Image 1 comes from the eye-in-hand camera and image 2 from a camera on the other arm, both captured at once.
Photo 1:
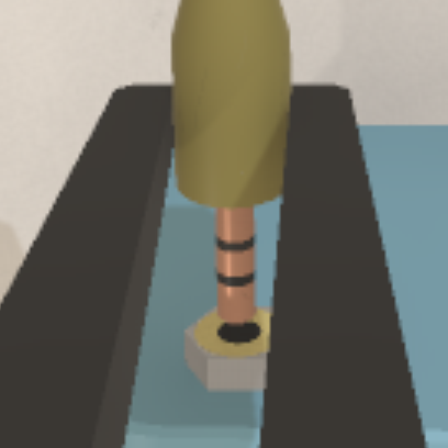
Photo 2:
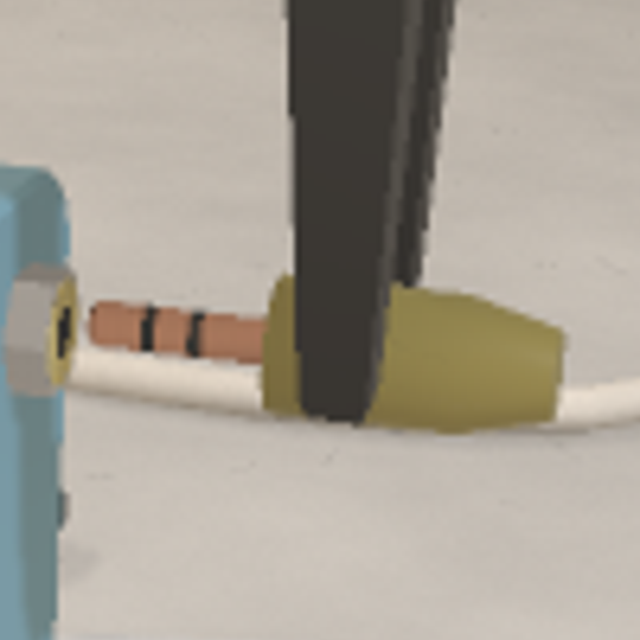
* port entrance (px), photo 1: x=239, y=331
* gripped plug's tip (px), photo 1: x=237, y=317
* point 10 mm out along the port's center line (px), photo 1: x=237, y=235
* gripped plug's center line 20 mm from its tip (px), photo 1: x=232, y=118
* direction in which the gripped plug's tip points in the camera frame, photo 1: [0.00, 0.95, 0.31]
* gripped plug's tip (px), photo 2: x=91, y=322
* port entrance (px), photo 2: x=63, y=332
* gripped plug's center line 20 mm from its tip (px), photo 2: x=356, y=352
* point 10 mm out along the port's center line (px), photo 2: x=193, y=347
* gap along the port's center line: 2.1 mm
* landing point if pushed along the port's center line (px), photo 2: x=63, y=319
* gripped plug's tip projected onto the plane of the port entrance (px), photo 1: x=237, y=337
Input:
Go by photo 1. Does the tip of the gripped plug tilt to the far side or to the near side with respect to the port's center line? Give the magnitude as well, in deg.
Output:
0°
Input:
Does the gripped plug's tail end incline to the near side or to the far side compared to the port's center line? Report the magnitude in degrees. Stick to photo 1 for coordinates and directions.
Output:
0°
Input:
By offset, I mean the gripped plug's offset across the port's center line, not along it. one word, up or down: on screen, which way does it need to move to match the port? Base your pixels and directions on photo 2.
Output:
down
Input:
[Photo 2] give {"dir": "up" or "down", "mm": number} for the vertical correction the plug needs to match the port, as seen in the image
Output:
{"dir": "down", "mm": 1.0}
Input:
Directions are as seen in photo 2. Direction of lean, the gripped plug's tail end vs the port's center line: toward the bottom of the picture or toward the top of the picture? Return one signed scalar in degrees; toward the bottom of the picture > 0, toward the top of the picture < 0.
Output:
0
